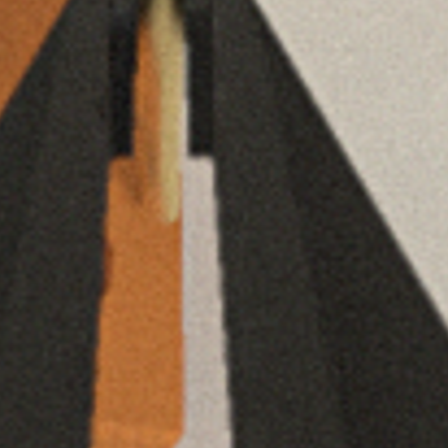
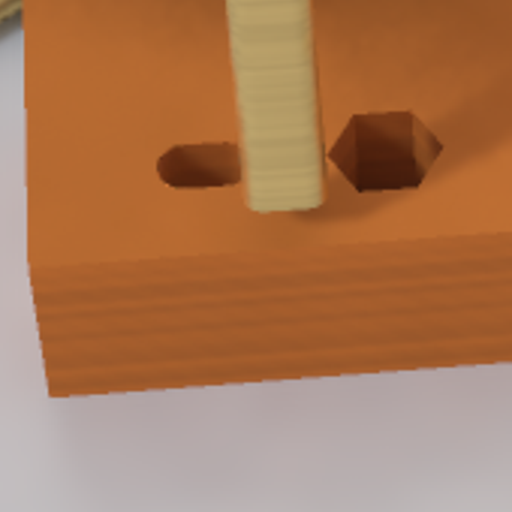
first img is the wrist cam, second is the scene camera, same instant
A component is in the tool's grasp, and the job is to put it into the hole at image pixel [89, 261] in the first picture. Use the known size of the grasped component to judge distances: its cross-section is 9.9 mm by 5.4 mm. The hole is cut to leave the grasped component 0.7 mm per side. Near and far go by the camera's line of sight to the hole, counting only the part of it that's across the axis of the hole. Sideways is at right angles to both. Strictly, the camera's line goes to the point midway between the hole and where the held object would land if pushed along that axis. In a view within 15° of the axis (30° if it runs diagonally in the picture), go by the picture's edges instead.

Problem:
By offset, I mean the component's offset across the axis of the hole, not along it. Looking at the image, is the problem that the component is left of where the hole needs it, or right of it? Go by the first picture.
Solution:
It's right of it.
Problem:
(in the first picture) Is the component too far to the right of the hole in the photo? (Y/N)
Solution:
Y
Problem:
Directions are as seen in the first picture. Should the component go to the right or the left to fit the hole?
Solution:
It should go to the left.
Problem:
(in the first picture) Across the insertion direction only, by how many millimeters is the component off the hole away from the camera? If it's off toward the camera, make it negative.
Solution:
+12.1 mm
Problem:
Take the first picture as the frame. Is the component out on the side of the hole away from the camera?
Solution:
Yes
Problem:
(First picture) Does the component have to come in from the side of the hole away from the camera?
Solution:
Yes
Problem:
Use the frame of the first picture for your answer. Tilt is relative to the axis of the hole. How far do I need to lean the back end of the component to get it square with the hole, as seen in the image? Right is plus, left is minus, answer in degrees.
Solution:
13°
